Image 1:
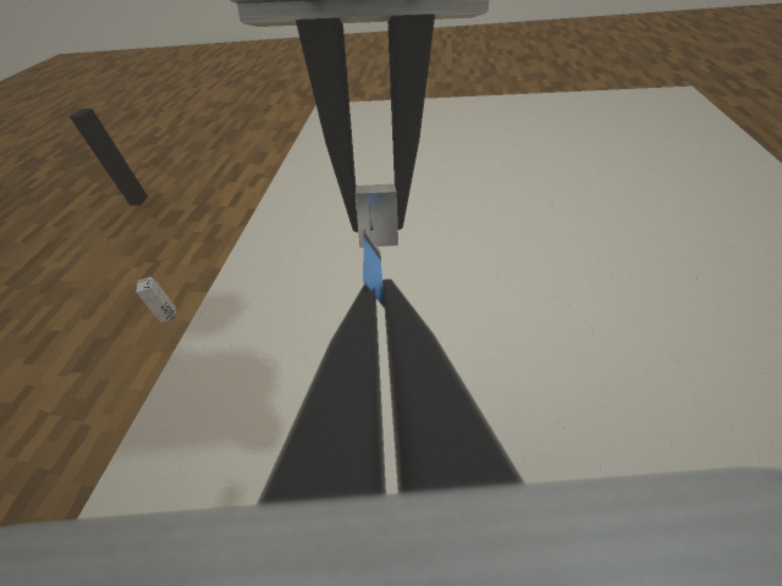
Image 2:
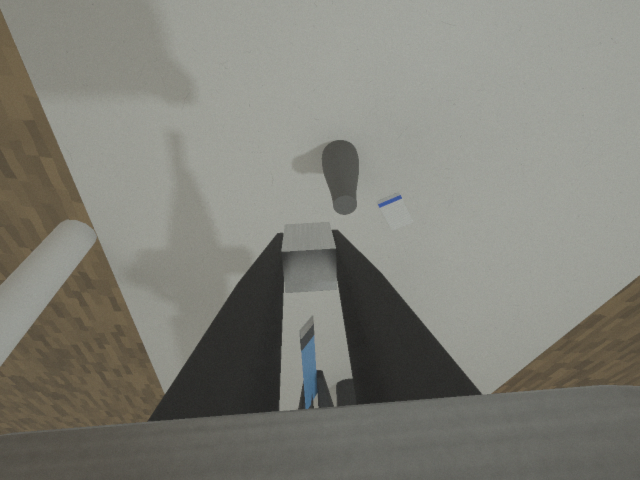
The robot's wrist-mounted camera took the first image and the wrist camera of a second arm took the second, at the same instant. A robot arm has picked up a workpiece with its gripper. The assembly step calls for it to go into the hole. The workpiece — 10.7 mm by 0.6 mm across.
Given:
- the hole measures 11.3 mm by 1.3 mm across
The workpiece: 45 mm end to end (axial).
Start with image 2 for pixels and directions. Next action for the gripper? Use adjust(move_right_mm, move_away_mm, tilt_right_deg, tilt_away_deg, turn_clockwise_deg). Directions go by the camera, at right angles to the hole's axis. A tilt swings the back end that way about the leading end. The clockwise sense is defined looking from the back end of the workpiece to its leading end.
adjust(-0.1, -1.6, 0, 0, 31)

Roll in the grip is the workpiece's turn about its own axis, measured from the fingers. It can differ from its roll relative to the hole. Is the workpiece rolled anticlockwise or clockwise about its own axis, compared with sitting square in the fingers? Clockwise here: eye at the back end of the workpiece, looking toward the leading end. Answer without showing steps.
anticlockwise
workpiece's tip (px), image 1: (372, 240)
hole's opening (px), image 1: (371, 218)
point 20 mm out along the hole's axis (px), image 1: (371, 233)
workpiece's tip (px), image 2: (306, 322)
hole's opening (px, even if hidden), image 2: (302, 275)
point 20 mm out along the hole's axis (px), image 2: (305, 318)
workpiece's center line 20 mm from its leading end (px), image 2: (309, 360)
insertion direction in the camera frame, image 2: [-0.04, -0.93, -0.37]
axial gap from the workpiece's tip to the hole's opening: 23.3 mm
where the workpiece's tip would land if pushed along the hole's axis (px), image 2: (303, 273)
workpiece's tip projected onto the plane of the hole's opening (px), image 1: (371, 222)
